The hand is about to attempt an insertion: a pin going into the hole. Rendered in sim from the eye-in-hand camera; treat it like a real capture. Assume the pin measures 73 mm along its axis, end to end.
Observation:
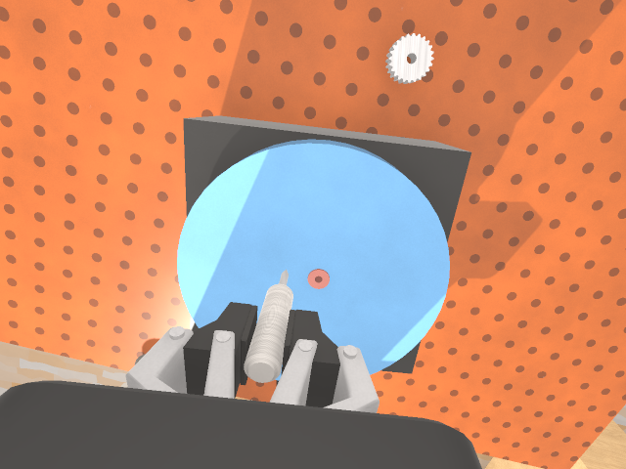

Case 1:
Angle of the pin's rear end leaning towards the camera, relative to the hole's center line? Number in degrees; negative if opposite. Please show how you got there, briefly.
If it were straight, the pin would be seen about 29° from end-on
It's seen about 29° from end-on
Its rear end leans 29 - 29 = 0°
So: 0

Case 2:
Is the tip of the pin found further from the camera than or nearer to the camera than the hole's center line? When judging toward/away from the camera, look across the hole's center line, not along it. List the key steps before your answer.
Tip at [286, 269], hole at [318, 279]
Gap along the axis ≈ 6.5 mm
Pushed straight in, it lands at [287, 264]
Its miss has a component of 11.0 px nearer to the camera
Scale that way ≈ 1.55 px/mm
Offset = 11.0 / 1.55 = 7.1 mm
So: Nearer
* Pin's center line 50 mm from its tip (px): [271, 329]
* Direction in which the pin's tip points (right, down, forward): [0.01, -0.34, 0.94]
